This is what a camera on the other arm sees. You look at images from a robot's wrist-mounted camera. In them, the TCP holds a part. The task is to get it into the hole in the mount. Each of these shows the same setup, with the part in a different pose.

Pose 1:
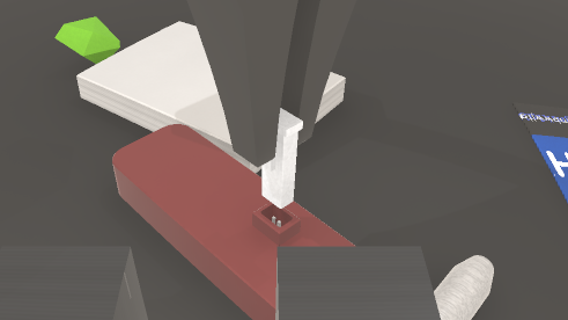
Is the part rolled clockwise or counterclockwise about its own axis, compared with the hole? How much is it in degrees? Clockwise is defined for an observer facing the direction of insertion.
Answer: 0°
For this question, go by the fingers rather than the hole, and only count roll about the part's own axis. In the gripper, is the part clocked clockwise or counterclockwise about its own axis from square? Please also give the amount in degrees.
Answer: 0°
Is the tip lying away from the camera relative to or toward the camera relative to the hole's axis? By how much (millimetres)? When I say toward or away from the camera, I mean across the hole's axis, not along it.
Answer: 0 mm
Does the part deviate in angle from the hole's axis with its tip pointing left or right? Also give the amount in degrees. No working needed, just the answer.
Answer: 0°
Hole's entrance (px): (276, 215)

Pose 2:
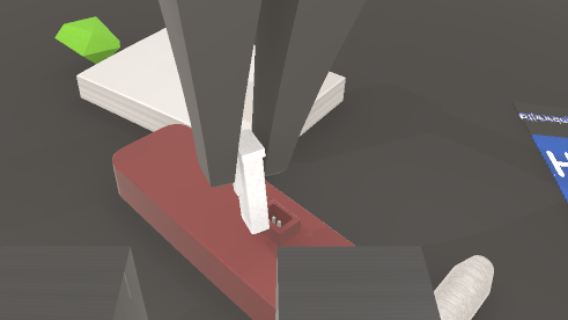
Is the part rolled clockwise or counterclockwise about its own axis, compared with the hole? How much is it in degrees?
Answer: Clockwise, 19°
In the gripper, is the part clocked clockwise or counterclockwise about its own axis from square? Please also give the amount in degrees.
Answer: 0°
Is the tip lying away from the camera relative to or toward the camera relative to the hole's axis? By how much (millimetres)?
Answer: Toward, 8 mm
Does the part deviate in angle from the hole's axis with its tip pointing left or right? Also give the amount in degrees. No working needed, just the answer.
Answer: Right, 5°
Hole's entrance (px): (276, 215)

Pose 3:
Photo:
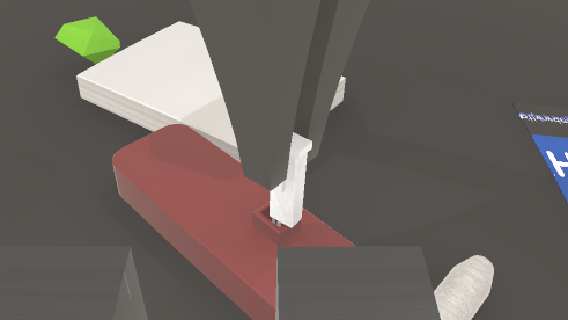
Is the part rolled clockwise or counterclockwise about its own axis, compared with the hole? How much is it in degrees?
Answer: Counterclockwise, 9°
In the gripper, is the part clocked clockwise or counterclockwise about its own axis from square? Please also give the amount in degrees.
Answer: Counterclockwise, 2°
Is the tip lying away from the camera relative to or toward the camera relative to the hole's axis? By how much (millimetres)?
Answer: Toward, 2 mm
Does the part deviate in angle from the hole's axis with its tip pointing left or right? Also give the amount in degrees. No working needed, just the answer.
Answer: 0°
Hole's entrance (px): (276, 215)

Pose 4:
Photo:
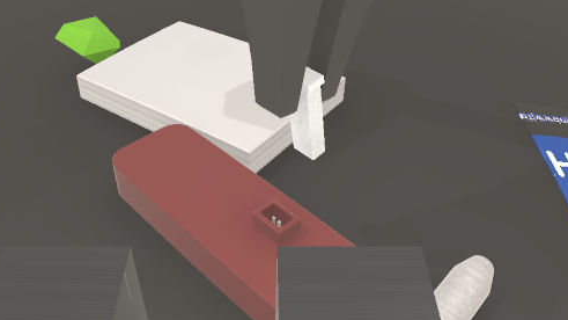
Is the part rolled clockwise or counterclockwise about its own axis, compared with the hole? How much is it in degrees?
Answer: 0°
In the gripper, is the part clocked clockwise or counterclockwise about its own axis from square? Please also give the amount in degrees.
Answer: 0°
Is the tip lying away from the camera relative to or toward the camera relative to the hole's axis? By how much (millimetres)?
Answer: Away, 10 mm
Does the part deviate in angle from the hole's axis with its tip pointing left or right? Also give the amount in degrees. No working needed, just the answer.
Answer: Right, 8°
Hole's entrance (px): (276, 215)

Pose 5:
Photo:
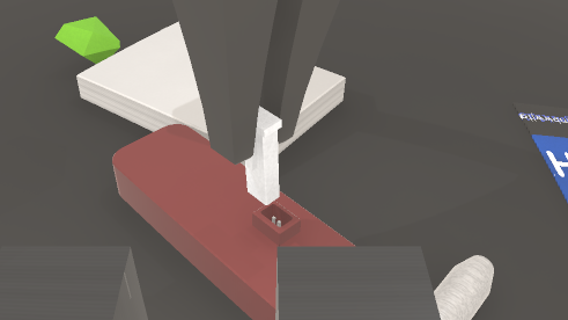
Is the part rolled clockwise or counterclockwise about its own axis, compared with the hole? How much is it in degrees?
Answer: 0°
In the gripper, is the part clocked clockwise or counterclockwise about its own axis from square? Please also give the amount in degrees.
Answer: 0°
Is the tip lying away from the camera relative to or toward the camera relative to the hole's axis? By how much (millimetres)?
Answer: Toward, 1 mm
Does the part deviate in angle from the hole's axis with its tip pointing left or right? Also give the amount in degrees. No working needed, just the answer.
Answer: Right, 3°
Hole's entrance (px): (276, 215)

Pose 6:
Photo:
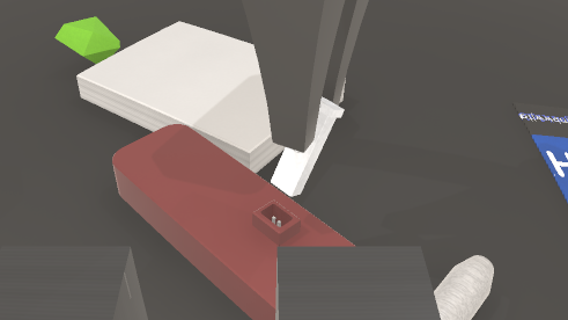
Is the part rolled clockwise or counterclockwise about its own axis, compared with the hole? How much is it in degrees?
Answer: Counterclockwise, 5°
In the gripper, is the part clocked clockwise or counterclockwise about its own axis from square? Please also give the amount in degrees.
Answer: Clockwise, 17°
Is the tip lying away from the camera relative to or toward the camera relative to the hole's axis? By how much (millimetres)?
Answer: Away, 1 mm
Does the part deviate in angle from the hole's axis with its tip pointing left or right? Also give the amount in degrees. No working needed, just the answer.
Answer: Left, 19°
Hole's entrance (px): (276, 215)

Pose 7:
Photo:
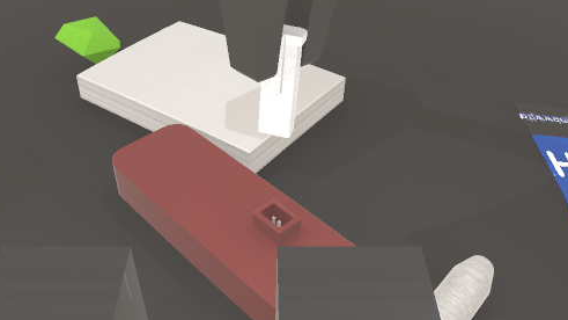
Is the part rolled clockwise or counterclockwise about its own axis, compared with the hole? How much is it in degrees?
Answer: Counterclockwise, 30°
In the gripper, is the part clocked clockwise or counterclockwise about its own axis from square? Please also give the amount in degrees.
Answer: Counterclockwise, 30°
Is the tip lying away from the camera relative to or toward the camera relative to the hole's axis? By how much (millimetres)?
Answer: Toward, 1 mm
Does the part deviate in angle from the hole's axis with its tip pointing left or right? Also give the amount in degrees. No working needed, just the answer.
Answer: Left, 2°
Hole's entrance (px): (276, 215)

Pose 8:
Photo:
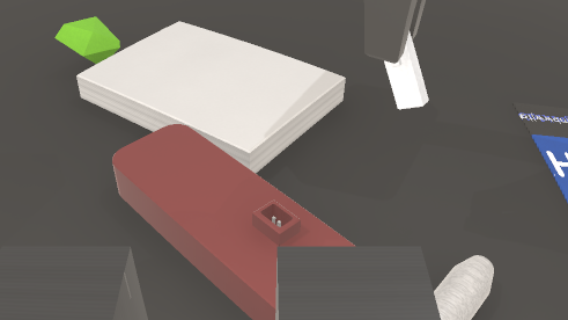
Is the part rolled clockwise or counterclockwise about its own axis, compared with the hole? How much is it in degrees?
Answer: Counterclockwise, 14°
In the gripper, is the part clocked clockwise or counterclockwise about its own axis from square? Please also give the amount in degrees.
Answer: Clockwise, 4°
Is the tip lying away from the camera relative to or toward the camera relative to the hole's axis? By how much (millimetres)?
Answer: Away, 18 mm
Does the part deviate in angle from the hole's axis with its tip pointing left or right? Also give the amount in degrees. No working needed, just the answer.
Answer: Right, 24°
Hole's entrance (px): (276, 215)
